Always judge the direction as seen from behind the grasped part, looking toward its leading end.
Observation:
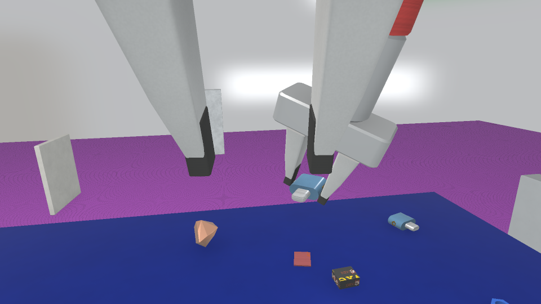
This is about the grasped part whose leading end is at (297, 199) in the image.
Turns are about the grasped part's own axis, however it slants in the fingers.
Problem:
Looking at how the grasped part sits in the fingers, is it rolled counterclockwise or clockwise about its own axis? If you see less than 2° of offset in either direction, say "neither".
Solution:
clockwise
